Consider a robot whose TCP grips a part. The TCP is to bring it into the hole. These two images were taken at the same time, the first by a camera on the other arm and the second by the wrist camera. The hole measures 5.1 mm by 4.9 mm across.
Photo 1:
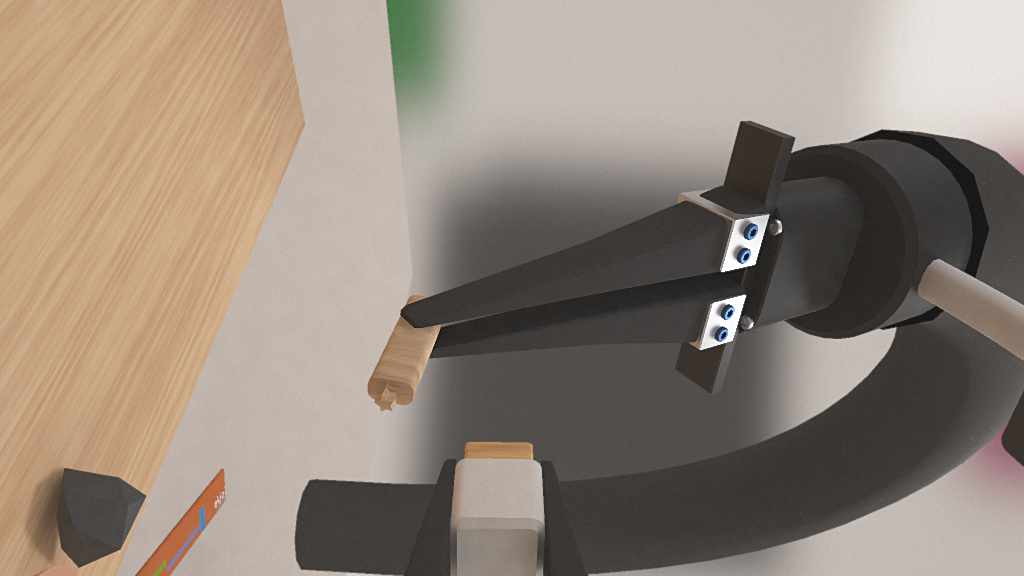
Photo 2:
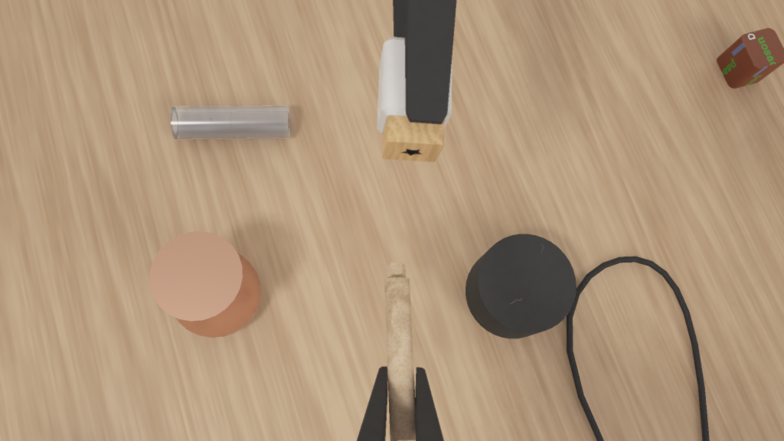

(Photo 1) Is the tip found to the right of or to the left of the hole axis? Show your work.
Tip at [384, 404], hole at [498, 468]
Gap along the axis ≈ 21.7 mm
Pushed straight in, it lands at [369, 467]
Its miss has a component of 128.2 px left
Scale that way ≈ 5.23 px/mm
Offset = 128.2 / 5.23 = 24.5 mm
Answer: left
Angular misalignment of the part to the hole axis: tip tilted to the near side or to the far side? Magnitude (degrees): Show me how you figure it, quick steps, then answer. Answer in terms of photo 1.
Tip at [384, 404]
30 mm back along its center line: [416, 332]
If it were straight, that would be at [400, 337]
The difference has a component of 7.8 px to the near side
At about 3.55 px/mm, that's 7.8 / 3.55 = 2.2 mm
Its rear end leans asin(2.2 / 30) = 4° that way, so its tip points to the far side
Answer: far side, 4°
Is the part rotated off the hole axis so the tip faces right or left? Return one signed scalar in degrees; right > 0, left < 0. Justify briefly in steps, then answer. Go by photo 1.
Tip at [384, 404]
30 mm back along its center line: [416, 332]
If it were straight, that would be at [400, 337]
The difference has a component of 14.7 px right
At about 4.07 px/mm, that's 14.7 / 4.07 = 3.6 mm
Its rear end leans asin(3.6 / 30) = 7° that way, so its tip points left
Answer: -7
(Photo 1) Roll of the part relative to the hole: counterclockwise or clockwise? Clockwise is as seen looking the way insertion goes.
counterclockwise
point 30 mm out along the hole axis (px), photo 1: [500, 385]
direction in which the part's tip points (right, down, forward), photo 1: [-0.13, 0.47, -0.87]
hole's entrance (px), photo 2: [412, 152]
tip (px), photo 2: [396, 263]
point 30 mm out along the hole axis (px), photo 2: [408, 286]
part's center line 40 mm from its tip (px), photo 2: [403, 429]
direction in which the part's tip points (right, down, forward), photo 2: [-0.04, -0.94, 0.33]
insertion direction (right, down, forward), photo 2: [0.03, -0.98, 0.21]
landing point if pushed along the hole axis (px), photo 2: [399, 181]
